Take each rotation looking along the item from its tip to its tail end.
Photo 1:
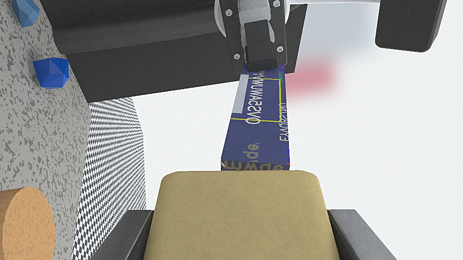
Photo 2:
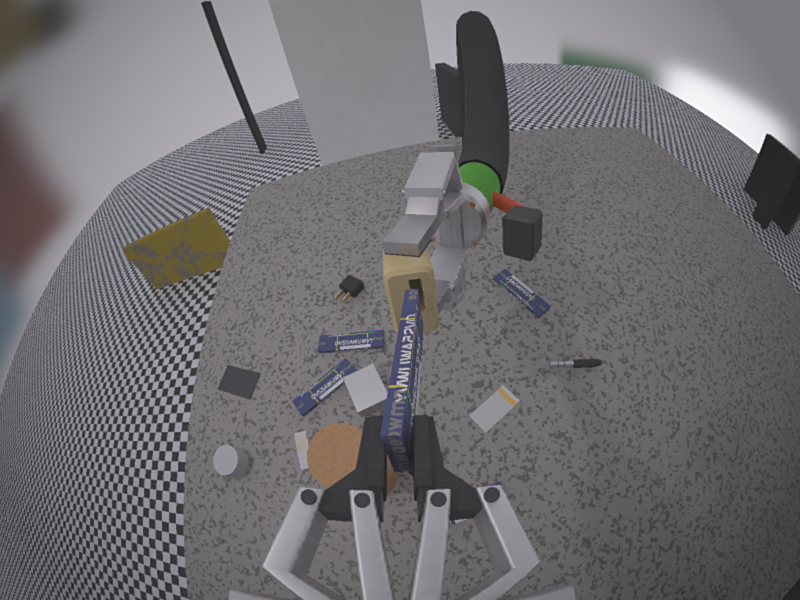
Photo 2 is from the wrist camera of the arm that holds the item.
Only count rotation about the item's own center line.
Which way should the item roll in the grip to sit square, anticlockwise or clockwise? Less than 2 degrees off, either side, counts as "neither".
anticlockwise
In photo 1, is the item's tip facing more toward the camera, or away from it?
toward
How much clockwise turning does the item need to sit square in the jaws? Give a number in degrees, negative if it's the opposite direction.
-9
